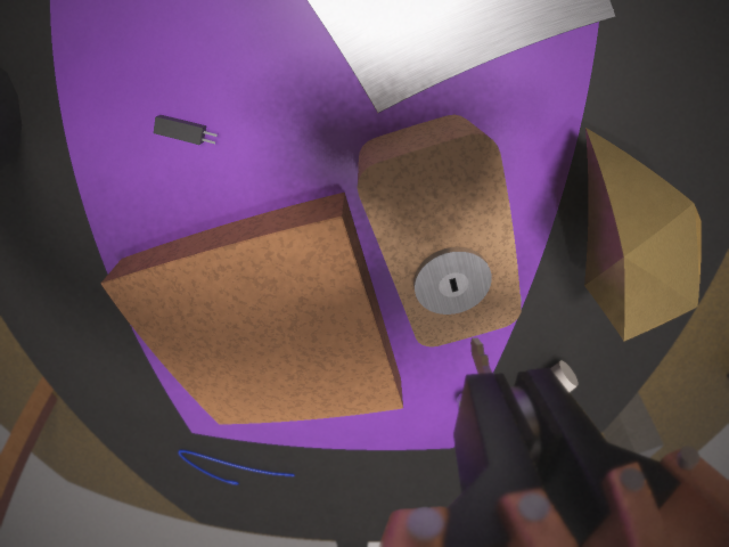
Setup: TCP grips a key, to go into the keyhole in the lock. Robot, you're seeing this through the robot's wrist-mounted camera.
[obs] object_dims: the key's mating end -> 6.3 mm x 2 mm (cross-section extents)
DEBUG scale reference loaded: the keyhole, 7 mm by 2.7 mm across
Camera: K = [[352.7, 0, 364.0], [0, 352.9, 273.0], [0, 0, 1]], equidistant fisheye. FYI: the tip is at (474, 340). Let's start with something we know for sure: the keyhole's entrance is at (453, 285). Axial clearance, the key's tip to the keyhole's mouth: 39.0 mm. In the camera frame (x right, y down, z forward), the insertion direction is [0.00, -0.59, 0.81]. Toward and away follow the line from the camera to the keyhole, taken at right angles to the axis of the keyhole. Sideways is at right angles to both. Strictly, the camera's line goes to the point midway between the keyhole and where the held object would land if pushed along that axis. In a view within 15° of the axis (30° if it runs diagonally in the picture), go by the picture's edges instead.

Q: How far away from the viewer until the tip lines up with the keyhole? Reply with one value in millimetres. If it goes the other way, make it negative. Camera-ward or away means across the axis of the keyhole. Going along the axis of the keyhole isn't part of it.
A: 10
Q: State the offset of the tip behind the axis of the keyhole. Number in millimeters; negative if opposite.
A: -10
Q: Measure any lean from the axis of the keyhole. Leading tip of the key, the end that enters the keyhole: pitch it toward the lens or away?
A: Toward the lens
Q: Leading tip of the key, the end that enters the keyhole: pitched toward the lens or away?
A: Away
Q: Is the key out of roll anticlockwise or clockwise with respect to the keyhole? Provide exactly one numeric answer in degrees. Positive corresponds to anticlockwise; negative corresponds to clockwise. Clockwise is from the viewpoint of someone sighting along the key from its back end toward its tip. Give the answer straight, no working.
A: -20
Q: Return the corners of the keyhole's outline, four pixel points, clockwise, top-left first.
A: (448, 279), (455, 277), (458, 290), (452, 292)
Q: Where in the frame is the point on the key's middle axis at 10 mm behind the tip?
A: (482, 361)
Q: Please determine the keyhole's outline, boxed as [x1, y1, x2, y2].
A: [448, 277, 458, 292]
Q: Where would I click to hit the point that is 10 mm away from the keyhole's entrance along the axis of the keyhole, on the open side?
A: (458, 301)
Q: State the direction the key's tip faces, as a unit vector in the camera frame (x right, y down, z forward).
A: [0.03, -0.43, 0.90]
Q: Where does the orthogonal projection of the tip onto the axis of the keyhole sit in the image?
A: (476, 360)
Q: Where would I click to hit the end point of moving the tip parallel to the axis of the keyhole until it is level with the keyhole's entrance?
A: (450, 265)
